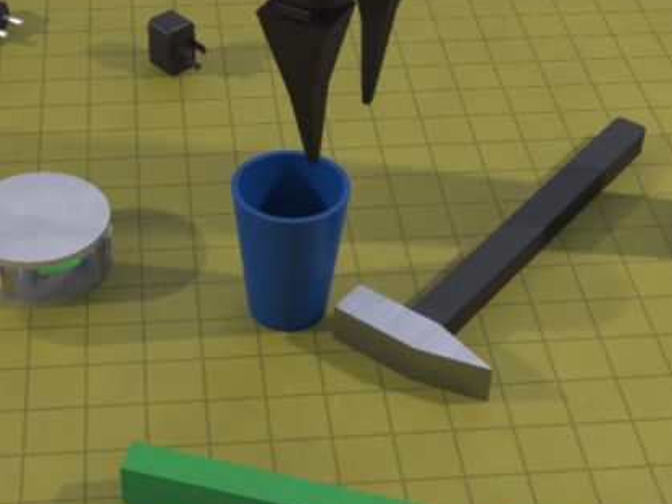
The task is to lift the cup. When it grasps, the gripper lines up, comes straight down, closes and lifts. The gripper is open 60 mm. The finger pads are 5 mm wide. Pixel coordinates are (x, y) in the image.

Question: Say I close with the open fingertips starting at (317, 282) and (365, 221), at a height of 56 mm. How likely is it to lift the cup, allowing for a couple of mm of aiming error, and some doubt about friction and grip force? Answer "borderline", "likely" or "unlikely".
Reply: unlikely
